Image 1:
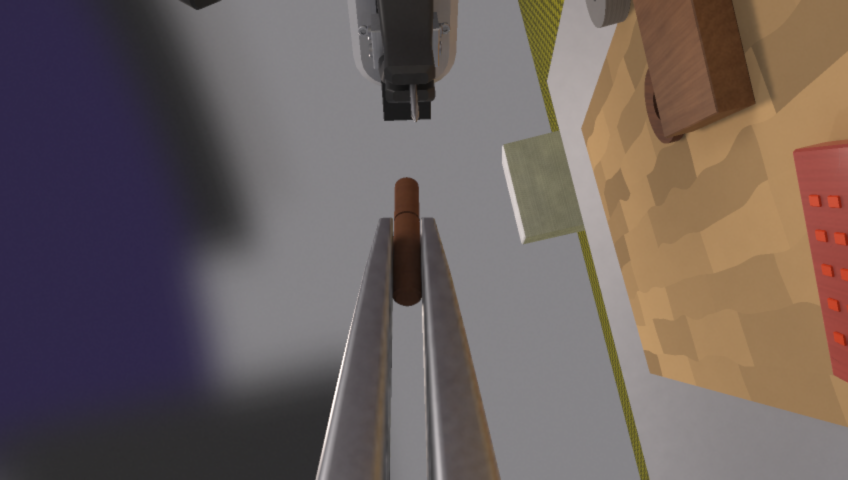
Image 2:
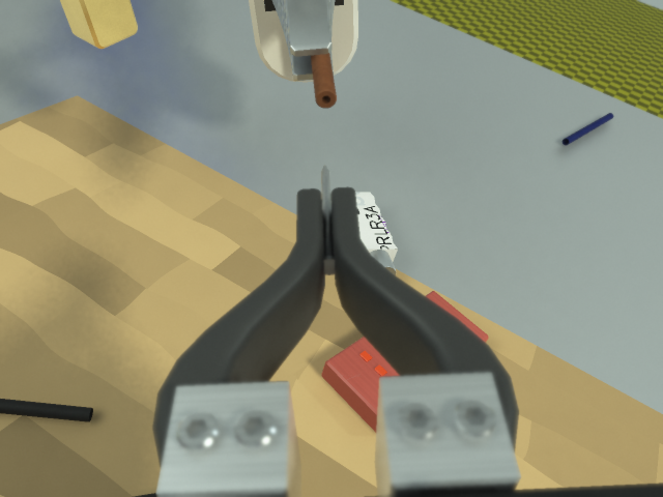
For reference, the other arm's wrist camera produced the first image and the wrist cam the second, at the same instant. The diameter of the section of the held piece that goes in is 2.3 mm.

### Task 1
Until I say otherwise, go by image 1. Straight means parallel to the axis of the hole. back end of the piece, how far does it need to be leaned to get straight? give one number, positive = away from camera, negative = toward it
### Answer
+2.5°
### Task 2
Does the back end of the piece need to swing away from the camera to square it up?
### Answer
Yes
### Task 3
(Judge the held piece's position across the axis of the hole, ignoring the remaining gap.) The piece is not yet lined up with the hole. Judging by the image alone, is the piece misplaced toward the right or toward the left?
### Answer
Toward the right
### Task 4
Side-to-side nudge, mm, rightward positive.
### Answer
-2.9 mm
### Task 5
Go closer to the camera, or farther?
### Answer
Farther.
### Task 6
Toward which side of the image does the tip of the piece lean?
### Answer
Right
